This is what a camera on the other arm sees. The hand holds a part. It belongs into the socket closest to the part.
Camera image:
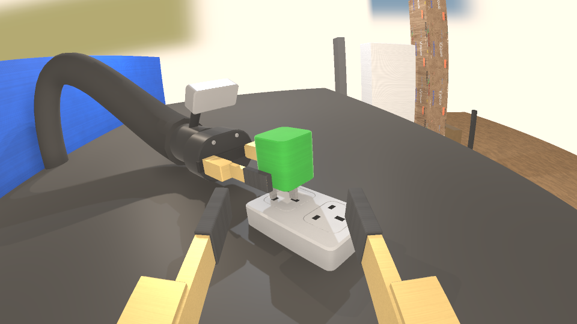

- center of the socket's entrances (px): (289,197)
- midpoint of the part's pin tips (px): (288,196)
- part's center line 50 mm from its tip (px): (284,148)
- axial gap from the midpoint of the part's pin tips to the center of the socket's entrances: 1 mm
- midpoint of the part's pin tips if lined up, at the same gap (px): (289,196)
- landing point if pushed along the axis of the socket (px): (288,197)
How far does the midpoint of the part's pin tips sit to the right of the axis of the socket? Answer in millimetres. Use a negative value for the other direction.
-1
